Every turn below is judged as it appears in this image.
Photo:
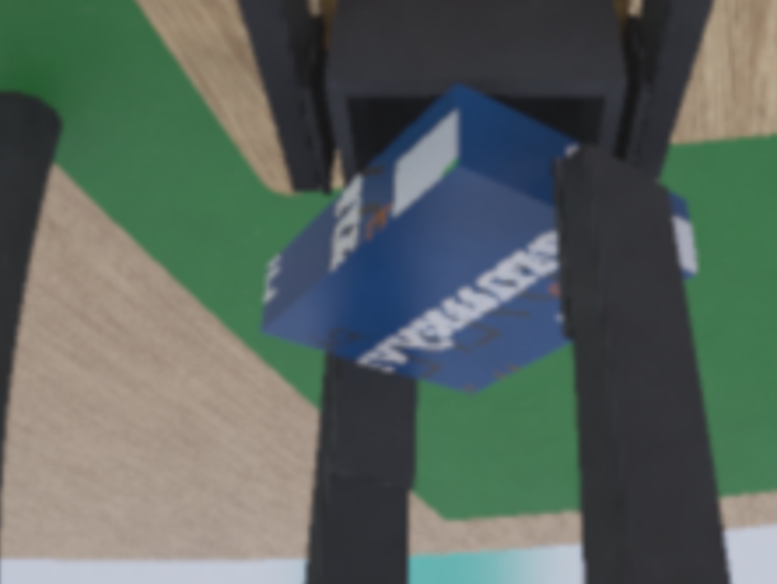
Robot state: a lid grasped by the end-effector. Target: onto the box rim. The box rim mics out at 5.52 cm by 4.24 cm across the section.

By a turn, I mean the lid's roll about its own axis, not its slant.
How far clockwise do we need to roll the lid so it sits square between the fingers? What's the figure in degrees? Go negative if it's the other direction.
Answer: 0
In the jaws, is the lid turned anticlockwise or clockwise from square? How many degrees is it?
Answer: 0°
